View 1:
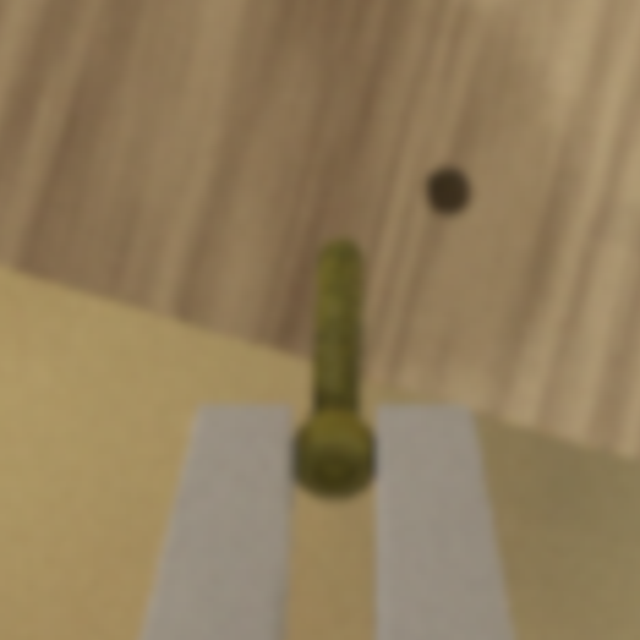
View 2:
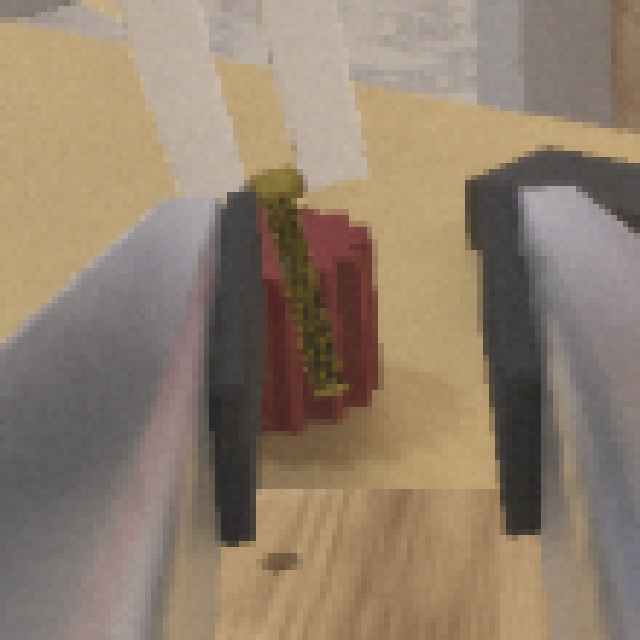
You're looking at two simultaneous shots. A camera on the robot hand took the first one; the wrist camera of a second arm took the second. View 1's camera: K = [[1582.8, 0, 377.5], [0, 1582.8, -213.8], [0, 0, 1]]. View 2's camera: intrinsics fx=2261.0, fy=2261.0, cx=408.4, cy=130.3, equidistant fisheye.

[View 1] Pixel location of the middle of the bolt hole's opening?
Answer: [447, 191]
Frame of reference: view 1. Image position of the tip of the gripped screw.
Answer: [341, 255]
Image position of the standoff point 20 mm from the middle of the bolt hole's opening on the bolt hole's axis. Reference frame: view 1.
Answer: [418, 207]
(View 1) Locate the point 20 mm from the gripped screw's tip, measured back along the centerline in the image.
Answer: [335, 422]
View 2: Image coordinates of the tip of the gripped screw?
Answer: [330, 392]
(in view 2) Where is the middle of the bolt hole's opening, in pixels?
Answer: [279, 561]
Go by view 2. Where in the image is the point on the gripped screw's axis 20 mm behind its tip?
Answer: [283, 217]
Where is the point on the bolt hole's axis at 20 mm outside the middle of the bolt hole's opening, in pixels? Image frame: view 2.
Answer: [266, 392]
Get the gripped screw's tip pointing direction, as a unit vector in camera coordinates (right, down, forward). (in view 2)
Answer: [0.26, 0.94, -0.23]
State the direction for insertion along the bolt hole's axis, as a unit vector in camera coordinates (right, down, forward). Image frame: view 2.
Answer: [0.05, 0.96, 0.28]
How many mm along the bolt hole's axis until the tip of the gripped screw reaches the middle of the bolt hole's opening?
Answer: 17.4 mm
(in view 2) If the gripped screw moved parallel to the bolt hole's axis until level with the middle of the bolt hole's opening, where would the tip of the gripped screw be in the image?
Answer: [339, 537]
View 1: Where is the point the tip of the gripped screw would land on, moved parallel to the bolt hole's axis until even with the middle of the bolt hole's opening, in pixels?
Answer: [374, 236]
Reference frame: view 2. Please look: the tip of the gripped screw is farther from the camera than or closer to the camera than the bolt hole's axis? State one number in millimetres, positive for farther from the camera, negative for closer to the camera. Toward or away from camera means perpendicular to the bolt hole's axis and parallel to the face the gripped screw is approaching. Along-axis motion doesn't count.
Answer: 5.0
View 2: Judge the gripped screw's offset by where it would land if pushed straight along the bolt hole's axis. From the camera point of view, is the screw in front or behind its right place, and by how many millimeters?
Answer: Behind, 5.0 mm
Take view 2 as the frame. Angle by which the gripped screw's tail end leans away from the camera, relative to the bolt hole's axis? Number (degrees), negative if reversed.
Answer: 30
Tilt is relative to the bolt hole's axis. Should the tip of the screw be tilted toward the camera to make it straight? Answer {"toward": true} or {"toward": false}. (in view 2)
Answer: {"toward": false}
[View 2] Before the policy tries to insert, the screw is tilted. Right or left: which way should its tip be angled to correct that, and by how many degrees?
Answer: Left, 11 degrees
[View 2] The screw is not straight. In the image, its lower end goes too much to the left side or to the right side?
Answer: right
